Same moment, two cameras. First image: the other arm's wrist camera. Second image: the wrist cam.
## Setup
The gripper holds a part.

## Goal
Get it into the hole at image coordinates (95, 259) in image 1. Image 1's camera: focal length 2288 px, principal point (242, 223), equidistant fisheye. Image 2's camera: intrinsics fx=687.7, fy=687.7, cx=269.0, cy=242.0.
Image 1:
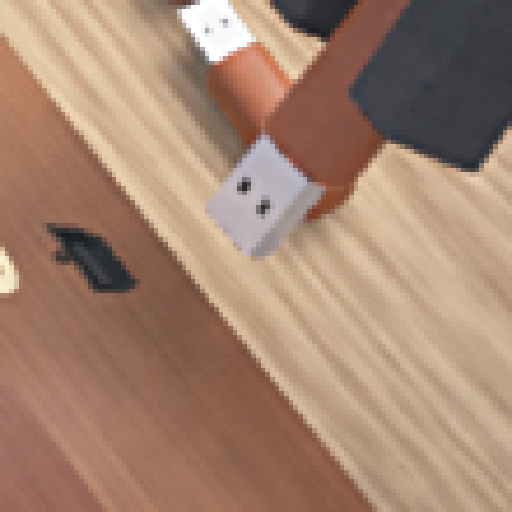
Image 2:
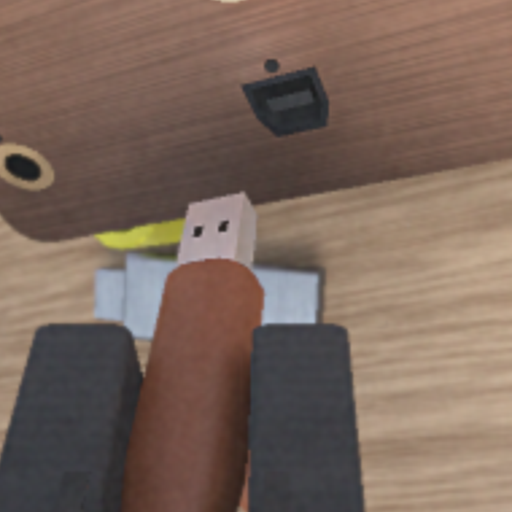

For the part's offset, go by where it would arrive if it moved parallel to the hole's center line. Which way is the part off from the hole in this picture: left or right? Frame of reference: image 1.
right
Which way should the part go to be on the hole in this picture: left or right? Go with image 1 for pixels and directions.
left
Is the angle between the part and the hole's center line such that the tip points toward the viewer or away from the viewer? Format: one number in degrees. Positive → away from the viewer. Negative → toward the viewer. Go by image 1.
-1.0
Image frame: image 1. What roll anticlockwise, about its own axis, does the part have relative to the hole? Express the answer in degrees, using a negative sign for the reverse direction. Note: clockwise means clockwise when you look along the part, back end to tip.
-0.6
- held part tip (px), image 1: (241, 234)
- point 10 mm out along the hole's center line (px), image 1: (147, 198)
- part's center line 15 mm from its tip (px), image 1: (321, 136)
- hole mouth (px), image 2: (289, 104)
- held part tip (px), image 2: (227, 215)
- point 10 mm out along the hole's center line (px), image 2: (282, 154)
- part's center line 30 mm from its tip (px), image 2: (194, 419)
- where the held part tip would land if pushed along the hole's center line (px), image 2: (242, 145)
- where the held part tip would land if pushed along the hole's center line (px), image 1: (166, 318)
